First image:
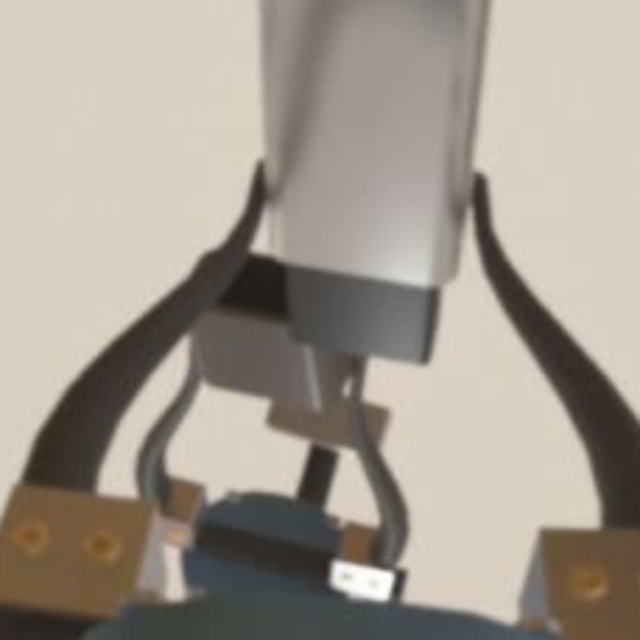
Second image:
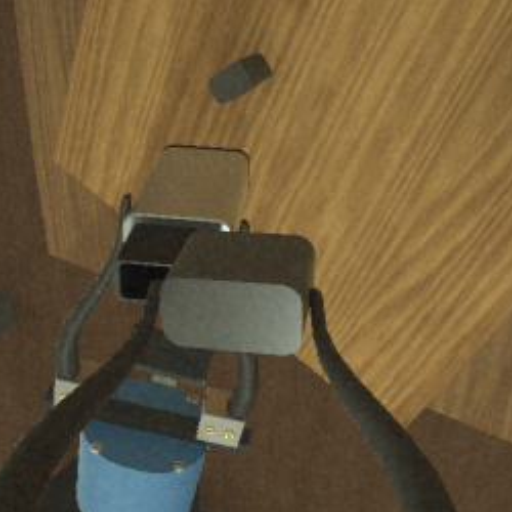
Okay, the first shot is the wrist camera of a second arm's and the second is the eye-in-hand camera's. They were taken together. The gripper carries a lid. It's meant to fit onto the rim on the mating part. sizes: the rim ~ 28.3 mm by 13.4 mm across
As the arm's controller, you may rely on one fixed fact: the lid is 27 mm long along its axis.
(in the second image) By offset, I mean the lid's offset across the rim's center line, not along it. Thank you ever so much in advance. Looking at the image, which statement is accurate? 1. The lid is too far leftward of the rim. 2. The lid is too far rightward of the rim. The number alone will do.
2
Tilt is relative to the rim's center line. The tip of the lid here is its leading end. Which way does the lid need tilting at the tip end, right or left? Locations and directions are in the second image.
Left
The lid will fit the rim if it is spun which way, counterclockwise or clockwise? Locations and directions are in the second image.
clockwise
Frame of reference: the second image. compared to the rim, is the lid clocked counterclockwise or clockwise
counterclockwise
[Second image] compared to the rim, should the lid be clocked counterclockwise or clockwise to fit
clockwise
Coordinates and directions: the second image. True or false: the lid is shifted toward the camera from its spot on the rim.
True
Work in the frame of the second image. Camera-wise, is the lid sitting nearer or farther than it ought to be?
nearer
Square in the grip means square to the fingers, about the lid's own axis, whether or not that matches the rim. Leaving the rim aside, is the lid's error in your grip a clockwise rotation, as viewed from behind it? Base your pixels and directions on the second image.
No
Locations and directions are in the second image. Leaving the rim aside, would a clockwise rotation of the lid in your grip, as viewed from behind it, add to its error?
No
